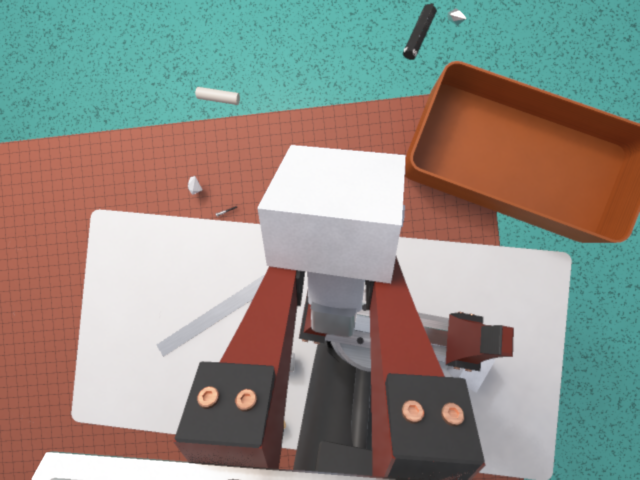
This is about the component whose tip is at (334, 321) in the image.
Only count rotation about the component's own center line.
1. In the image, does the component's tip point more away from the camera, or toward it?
away
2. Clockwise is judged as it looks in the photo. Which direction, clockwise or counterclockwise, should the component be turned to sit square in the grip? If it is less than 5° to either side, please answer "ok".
counterclockwise
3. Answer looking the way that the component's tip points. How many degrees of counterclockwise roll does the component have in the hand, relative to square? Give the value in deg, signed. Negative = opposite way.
-7.6
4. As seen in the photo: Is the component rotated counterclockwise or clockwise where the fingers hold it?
clockwise
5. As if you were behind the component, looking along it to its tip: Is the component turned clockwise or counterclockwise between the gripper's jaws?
clockwise
